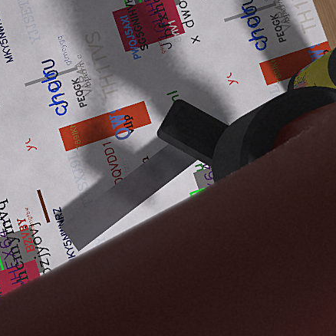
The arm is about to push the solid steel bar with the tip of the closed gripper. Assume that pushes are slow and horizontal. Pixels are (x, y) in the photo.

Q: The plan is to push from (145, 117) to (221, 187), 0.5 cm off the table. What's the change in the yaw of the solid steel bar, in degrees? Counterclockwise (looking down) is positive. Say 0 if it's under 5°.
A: -37
